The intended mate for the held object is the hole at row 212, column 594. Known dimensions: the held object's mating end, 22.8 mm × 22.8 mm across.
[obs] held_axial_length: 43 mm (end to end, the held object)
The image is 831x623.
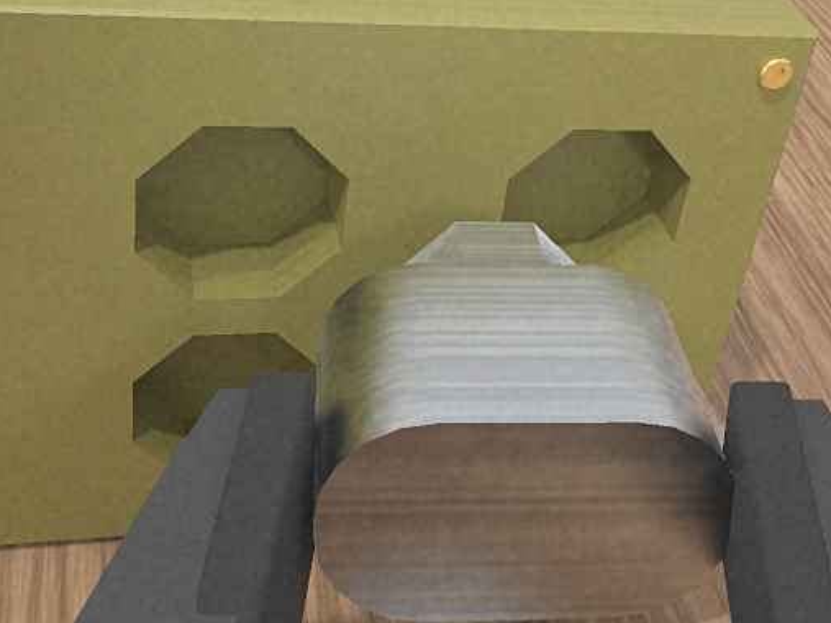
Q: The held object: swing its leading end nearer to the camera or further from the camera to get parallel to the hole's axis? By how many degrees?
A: nearer, 10°
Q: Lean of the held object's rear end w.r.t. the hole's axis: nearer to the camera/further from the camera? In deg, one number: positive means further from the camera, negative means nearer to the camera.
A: -10
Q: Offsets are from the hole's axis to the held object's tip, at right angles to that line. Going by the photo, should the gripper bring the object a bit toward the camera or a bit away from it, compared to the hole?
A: A bit away from the camera, 8.1 mm.
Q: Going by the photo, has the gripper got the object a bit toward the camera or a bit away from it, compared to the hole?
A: A bit toward the camera, 8.1 mm.
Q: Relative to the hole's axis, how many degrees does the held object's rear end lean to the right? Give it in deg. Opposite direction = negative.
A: -5
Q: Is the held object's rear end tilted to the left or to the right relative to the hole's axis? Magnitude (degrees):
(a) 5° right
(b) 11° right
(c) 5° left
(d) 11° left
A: c
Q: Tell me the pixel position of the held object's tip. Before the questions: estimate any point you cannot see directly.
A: [487, 298]
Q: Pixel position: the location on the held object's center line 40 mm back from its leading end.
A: [525, 508]
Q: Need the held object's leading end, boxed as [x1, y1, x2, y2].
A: [399, 221, 576, 371]
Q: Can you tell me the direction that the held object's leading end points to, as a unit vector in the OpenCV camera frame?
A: [-0.11, -0.47, 0.88]
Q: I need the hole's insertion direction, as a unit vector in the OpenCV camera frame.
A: [-0.25, -0.56, 0.79]
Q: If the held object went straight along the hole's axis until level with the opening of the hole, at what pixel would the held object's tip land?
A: [458, 222]
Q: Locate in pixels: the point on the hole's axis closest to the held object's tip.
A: [632, 285]
